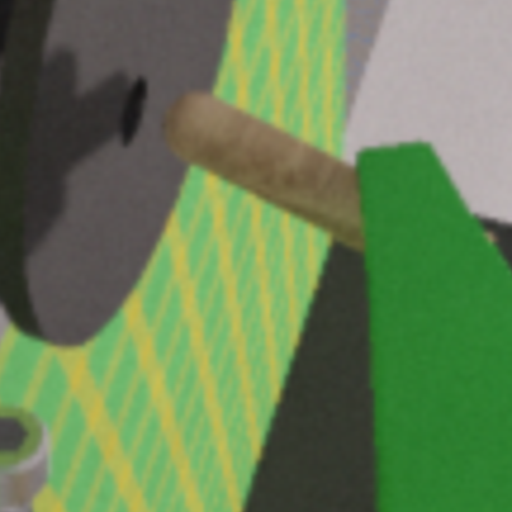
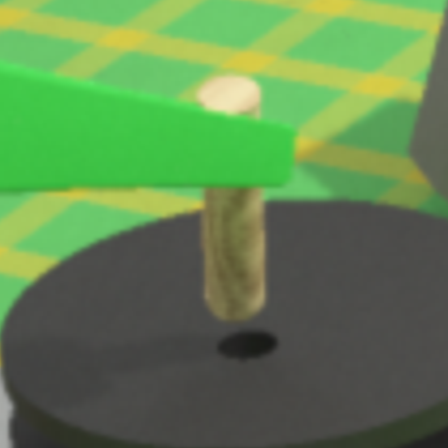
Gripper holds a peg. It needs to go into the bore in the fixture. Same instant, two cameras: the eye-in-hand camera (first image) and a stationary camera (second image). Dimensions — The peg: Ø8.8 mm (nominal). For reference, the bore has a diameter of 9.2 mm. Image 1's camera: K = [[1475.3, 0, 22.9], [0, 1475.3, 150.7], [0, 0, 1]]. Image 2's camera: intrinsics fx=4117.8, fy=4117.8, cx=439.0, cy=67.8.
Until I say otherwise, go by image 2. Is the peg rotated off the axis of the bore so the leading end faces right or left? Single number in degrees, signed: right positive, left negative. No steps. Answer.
-3
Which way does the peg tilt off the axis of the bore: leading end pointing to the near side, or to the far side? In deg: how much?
far side, 14°
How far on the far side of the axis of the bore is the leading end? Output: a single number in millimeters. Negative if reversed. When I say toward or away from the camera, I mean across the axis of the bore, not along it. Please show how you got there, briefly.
Image 2: leading end at [235, 314], bore at [247, 344]
Image 1: leading end at [167, 111], bore at [133, 111]
Let g be the gap along the axis, d the offset away from image 2's camera, and s the offset to the right in image 2
s ≈ -1.3 mm
In image 2 it looks 4.6 mm out along the axis: 0.89 g + 0.46 d = 4.6
In image 1 it looks -1.0 mm across the axis (down is positive): -0.99 d - 0.15 s = -1.0
Solving: g = 4.5 mm, d = 1.2 mm
Answer: +1.2
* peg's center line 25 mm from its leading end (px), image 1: [350, 204]
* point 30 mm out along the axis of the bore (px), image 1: [368, 170]
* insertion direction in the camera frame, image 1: [-0.91, -0.24, 0.33]
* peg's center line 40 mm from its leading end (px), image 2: [229, 101]
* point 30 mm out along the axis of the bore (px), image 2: [229, 163]
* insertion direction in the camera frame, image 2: [0.07, 0.91, 0.41]
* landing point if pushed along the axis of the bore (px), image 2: [238, 342]
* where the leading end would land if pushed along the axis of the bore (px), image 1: [132, 102]
